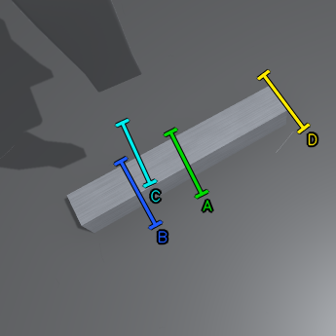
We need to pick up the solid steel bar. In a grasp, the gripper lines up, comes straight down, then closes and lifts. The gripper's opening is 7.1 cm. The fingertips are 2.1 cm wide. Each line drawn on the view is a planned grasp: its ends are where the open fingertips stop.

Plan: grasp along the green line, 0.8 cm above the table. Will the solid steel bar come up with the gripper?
Yes.
